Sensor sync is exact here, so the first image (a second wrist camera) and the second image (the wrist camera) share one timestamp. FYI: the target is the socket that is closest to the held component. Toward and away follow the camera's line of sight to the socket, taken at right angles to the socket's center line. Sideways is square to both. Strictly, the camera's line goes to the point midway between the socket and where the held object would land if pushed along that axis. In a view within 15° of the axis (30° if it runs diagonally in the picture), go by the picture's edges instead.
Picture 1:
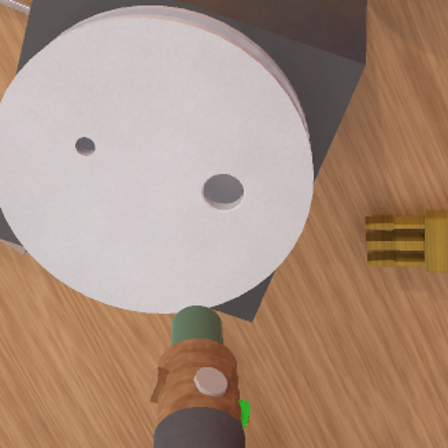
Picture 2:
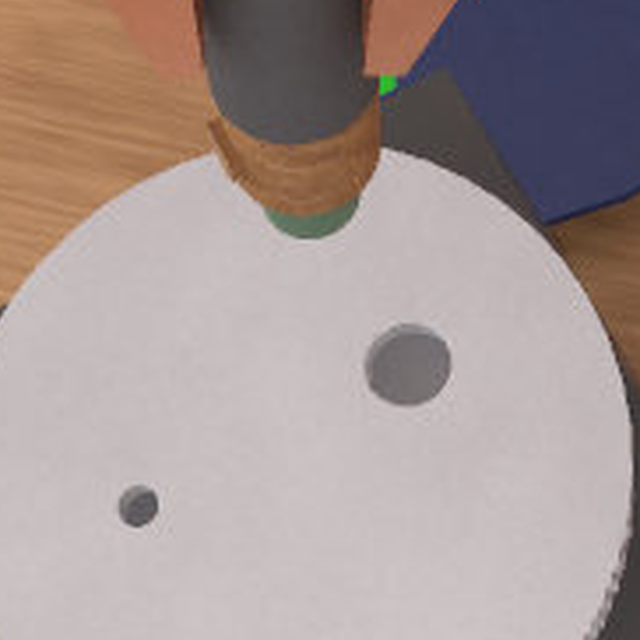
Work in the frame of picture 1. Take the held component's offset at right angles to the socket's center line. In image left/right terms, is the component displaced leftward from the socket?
Yes
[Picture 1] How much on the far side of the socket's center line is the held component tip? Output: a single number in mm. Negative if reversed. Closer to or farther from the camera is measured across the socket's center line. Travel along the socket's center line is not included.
-1
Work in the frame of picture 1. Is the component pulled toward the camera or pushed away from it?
pulled
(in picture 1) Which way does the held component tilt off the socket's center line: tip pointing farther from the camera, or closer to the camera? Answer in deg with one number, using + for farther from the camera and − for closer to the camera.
-3
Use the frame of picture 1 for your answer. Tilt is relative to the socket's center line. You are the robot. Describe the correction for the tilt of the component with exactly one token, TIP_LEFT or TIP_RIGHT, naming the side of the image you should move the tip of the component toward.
TIP_RIGHT
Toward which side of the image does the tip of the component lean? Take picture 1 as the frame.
Left
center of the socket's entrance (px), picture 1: (223, 192)
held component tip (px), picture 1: (196, 324)
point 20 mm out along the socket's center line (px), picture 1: (216, 237)
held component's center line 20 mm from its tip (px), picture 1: (198, 425)
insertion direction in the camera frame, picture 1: [0.11, -0.37, 0.92]
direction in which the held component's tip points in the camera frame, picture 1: [-0.01, -0.44, 0.90]
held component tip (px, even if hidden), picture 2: (310, 195)
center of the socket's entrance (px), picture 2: (408, 363)
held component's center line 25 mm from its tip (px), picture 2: (291, 46)
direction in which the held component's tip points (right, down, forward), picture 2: [0.07, 0.30, 0.95]
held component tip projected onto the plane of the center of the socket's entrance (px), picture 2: (394, 364)
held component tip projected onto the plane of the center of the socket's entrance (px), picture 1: (218, 188)
